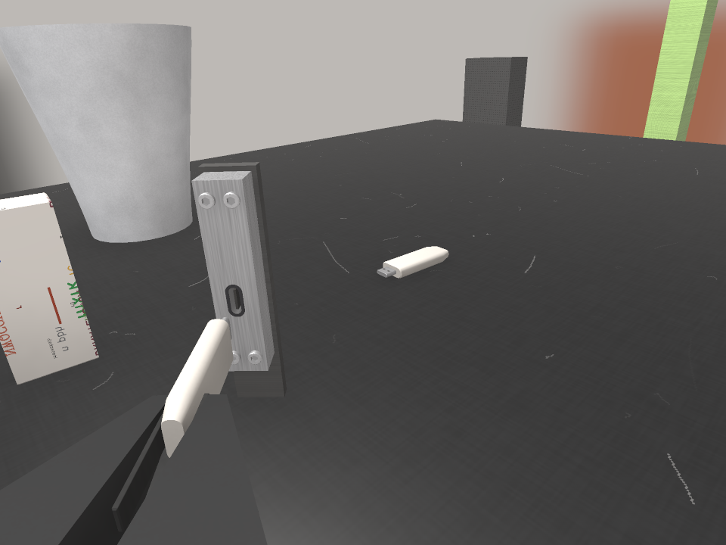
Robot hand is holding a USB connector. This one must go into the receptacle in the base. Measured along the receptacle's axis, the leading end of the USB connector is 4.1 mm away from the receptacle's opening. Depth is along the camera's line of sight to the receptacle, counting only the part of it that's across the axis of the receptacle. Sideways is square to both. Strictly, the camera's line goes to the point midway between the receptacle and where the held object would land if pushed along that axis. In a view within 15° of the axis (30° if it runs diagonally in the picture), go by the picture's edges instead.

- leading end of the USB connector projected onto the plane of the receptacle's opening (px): [230, 321]
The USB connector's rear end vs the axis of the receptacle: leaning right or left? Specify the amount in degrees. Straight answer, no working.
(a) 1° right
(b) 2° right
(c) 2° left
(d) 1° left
b
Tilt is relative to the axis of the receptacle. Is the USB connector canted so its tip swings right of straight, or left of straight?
Left
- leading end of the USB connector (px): [226, 328]
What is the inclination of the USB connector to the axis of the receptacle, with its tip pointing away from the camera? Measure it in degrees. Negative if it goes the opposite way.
1
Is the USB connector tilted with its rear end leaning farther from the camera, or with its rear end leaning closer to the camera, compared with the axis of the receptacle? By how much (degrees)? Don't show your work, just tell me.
1° closer
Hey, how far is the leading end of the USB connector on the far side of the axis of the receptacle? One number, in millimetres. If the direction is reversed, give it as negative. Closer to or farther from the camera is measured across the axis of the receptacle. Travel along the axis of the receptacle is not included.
7
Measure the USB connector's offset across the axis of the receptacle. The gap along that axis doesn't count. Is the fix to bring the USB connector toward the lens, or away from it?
Toward the lens, 7 mm.
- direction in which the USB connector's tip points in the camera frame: [-0.02, -0.41, 0.91]
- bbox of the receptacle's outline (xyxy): [228, 287, 241, 313]
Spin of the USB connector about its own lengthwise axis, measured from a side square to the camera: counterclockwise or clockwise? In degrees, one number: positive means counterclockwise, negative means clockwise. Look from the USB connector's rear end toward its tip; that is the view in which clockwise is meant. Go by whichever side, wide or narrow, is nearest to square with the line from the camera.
28
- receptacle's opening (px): [235, 300]
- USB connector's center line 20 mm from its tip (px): [208, 367]
